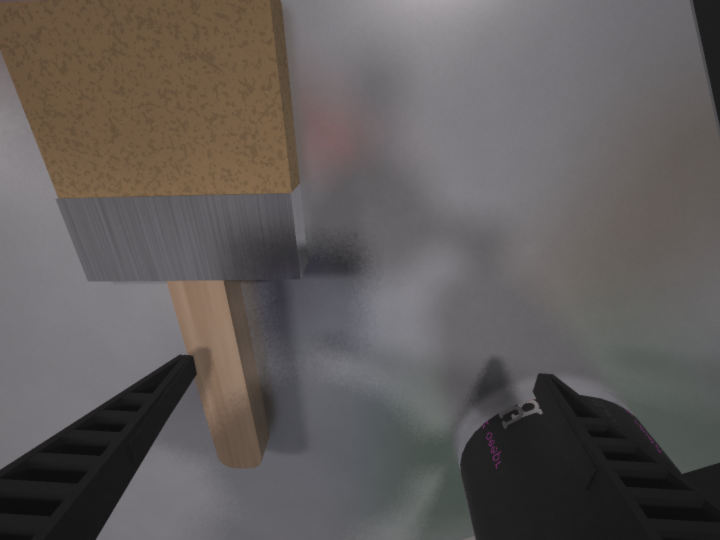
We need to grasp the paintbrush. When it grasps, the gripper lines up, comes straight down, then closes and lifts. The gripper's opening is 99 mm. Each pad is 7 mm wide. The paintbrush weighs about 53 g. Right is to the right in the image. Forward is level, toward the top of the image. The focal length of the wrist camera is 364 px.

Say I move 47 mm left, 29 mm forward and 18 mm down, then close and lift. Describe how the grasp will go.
It's held firmly, and lifts cleanly.

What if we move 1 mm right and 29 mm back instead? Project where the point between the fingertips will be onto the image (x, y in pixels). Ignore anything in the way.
[366, 442]

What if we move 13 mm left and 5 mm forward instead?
[318, 357]

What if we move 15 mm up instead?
[361, 415]
